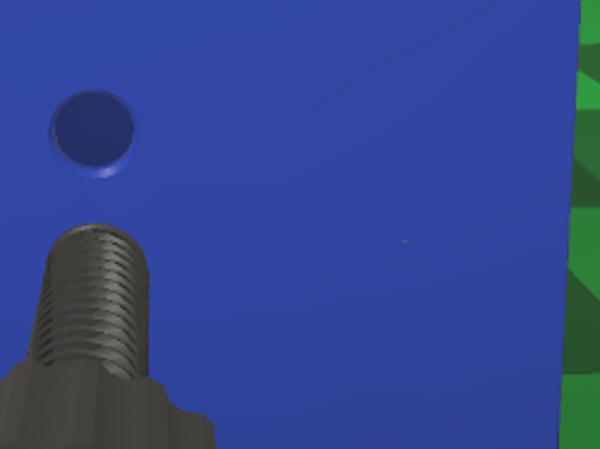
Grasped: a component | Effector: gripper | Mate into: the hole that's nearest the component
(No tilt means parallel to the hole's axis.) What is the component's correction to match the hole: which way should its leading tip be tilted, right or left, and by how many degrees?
Left, 3 degrees

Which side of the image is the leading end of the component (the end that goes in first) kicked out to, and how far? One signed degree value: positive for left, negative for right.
-3°

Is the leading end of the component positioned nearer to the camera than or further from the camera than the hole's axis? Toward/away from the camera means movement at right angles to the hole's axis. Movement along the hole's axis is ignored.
Nearer

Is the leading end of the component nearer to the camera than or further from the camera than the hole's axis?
Nearer

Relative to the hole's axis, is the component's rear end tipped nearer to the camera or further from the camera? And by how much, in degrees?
Further, 1°
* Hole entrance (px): (94, 134)
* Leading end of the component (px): (97, 269)
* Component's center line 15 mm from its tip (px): (84, 393)
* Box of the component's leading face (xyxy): [46, 222, 147, 316]
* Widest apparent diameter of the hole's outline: 80 px
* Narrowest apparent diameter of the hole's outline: 77 px
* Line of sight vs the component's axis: 29°
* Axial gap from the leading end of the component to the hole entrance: 35.8 mm
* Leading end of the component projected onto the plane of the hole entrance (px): (99, 105)
